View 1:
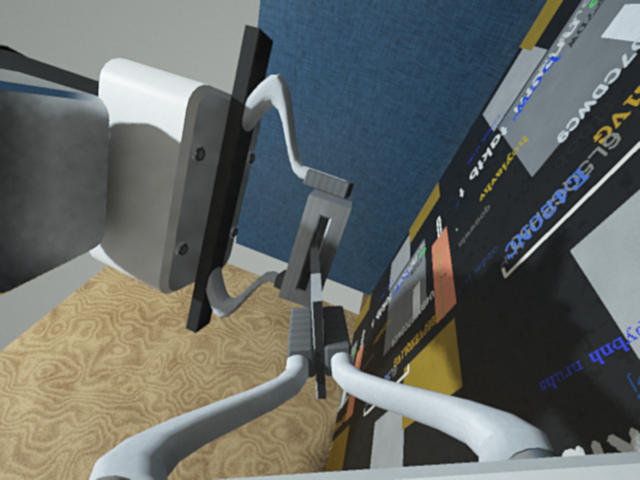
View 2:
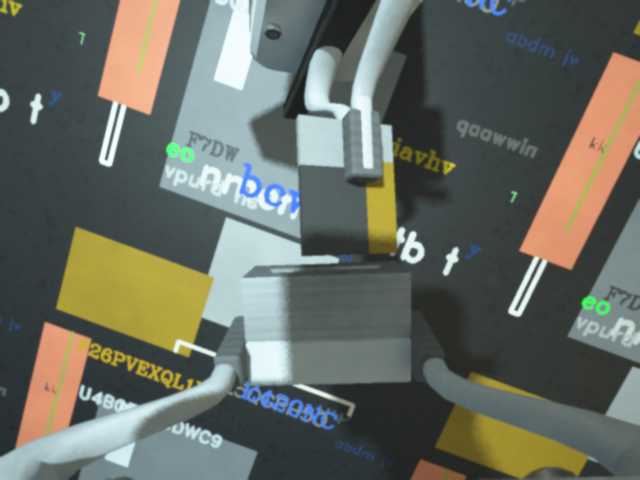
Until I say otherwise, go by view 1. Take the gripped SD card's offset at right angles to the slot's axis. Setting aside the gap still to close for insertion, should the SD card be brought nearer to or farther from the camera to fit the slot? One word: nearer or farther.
nearer
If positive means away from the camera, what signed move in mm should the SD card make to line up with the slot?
-6 mm
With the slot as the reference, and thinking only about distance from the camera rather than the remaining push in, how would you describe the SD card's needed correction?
Closer to the camera
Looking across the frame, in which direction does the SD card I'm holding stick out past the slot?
To the right.
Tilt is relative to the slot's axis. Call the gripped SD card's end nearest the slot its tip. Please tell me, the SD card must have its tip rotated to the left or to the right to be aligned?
To the right.
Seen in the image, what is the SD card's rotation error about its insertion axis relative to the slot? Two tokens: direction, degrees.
anticlockwise 19.6
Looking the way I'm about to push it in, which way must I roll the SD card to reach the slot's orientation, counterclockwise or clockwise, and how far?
Clockwise, 19.6°.
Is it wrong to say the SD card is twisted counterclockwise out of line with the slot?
No
